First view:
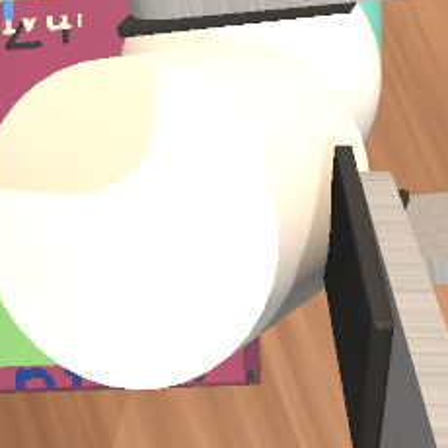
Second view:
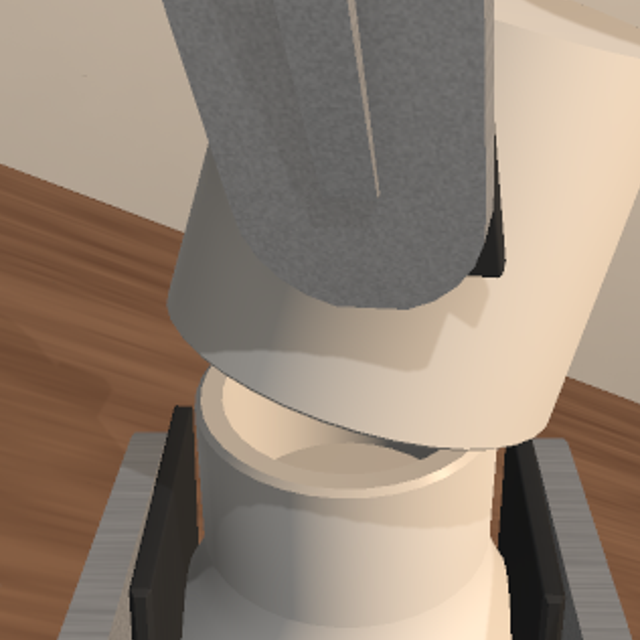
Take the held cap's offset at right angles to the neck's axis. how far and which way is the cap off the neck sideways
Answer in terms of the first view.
1.5 mm right
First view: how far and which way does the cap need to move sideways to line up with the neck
1.5 mm left
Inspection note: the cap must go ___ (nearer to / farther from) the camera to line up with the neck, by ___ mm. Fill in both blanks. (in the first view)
Farther from, 1.7 mm
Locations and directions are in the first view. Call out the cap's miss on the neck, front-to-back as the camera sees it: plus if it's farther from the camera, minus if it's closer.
-1.7 mm
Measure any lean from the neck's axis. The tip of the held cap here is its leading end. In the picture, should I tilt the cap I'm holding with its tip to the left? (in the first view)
Yes
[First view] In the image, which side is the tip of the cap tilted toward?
Right
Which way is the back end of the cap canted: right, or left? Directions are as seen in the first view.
It's canted left.
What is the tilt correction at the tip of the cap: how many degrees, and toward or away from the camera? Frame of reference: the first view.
9.8° toward the camera
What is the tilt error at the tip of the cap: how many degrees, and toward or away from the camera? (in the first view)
9.8° away from the camera
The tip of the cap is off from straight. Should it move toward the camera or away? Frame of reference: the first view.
toward
